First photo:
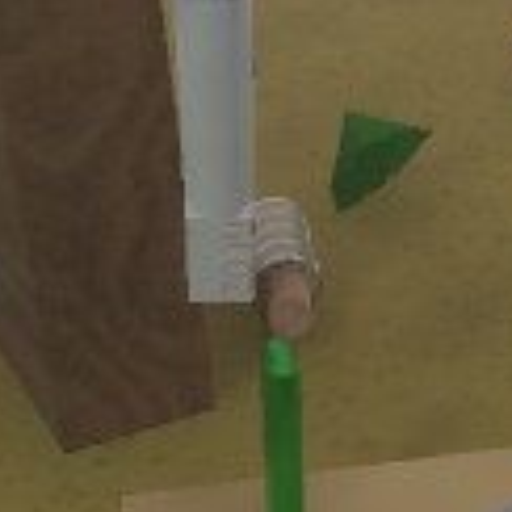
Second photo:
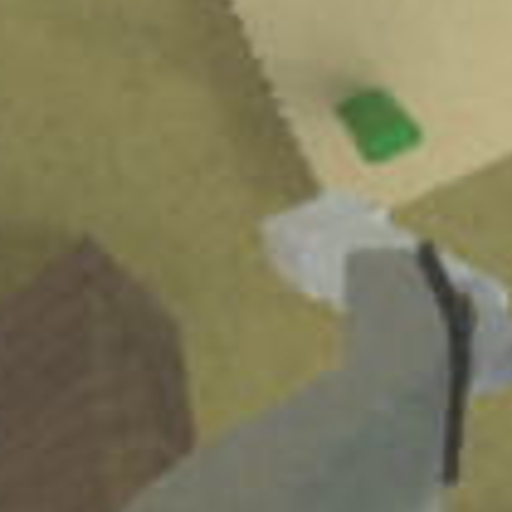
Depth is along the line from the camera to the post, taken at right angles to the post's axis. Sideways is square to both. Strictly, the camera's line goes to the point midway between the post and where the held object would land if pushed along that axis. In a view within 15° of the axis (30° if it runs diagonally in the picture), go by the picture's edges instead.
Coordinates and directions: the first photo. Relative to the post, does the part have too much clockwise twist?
Yes.

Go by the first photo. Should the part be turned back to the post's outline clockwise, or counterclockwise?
counterclockwise

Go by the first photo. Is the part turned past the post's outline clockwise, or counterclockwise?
clockwise

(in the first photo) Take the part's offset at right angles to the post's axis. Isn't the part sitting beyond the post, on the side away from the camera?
Yes

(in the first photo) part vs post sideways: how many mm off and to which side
6.7 mm, left

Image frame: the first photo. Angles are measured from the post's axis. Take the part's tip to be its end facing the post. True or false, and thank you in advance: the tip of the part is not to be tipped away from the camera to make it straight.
True

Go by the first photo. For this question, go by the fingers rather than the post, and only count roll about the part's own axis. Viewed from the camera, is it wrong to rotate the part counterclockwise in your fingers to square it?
Yes

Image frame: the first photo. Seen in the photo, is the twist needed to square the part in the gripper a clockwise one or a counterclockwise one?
It's a clockwise twist.

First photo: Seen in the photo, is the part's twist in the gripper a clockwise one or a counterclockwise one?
It's a counterclockwise twist.
